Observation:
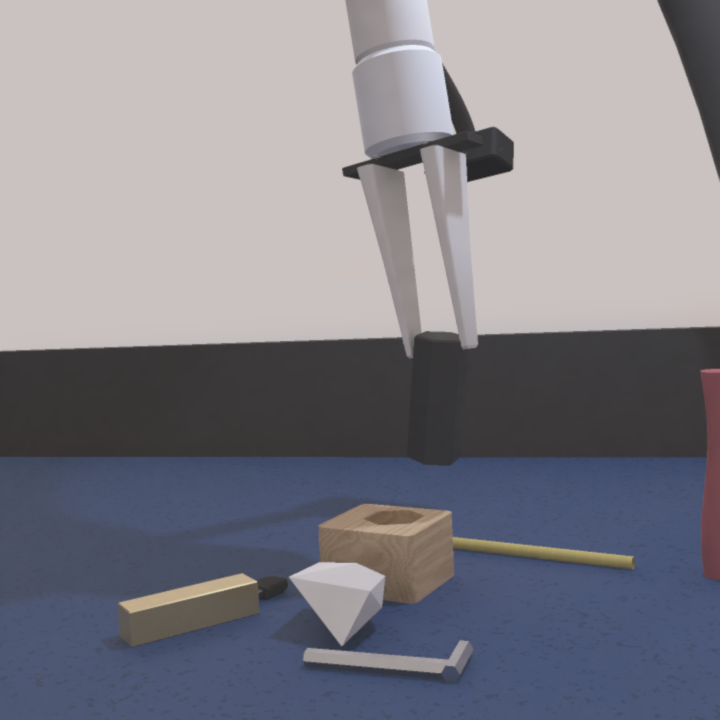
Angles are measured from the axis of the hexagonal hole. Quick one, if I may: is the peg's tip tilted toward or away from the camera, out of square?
Away
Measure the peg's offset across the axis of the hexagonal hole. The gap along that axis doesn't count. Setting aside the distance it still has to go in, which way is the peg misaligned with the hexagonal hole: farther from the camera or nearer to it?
Farther
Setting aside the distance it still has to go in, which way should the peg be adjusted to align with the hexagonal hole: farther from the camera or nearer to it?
Nearer
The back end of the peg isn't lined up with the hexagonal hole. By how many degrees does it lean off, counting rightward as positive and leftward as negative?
+6°
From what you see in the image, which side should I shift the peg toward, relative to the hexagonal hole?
The left
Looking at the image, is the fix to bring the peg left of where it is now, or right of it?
The fix is to bring it left.
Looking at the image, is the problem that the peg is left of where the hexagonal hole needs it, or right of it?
It's right of it.
